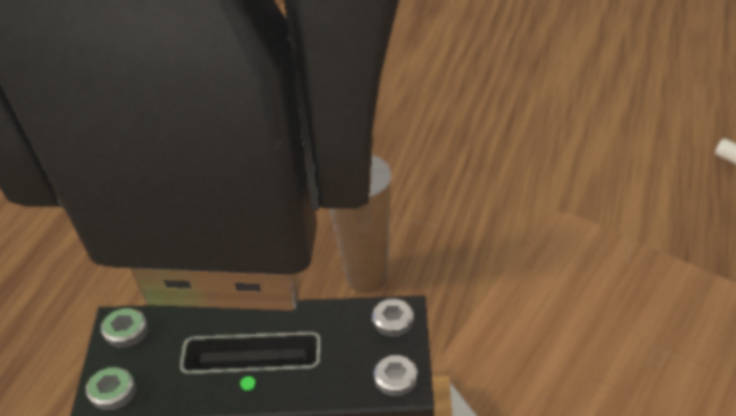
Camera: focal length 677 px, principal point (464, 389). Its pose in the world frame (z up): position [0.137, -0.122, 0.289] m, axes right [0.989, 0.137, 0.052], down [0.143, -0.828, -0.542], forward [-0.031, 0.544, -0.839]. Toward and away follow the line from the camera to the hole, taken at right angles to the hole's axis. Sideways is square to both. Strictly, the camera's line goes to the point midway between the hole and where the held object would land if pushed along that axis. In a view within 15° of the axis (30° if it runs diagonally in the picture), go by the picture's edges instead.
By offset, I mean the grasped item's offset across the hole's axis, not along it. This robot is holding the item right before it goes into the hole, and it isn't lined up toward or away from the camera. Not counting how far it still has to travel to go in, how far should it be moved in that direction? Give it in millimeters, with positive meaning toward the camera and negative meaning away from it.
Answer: -2 mm

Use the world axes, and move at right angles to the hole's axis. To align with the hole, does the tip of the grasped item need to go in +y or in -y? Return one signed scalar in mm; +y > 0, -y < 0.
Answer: 2

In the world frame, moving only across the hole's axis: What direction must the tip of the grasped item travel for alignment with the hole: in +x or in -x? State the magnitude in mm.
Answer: 0 mm

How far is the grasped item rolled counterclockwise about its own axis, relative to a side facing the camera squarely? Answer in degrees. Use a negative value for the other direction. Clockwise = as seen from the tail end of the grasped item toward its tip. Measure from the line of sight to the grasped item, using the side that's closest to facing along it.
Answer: -22

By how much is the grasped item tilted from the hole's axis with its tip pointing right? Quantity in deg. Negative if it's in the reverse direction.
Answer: -2

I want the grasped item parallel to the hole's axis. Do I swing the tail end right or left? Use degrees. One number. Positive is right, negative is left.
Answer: -2

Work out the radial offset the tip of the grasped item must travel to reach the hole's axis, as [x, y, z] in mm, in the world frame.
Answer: [-0.4, 1.9, 0.0]

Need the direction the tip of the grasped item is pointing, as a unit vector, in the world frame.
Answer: [-0.02, -0.04, -1.00]

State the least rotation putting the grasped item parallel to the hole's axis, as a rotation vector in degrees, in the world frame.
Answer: [3, -1, 0]

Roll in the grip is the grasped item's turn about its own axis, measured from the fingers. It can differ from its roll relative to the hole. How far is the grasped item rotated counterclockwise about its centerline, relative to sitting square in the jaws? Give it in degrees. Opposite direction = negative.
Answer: -1

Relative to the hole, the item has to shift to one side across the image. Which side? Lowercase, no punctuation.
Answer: right

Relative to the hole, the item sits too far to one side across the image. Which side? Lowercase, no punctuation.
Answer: left

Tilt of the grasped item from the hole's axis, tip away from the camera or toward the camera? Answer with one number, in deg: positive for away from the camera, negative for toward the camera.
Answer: -2

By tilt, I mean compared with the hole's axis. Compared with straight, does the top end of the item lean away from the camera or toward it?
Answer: away

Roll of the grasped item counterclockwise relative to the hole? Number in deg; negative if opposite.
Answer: -5

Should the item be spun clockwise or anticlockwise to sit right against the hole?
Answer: anticlockwise

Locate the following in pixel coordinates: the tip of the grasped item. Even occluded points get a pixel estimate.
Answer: (224, 293)

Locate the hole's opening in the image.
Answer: (251, 352)

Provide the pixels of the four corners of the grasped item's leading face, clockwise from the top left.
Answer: (154, 274), (301, 281), (296, 311), (143, 305)

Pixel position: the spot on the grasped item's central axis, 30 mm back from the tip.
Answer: (157, 73)

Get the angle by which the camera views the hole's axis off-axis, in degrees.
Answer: 38 degrees

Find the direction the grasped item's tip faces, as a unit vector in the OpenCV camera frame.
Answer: [-0.08, 0.58, 0.81]

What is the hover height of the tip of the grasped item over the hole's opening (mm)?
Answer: 16 mm

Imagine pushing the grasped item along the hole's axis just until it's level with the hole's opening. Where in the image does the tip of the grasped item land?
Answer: (250, 362)
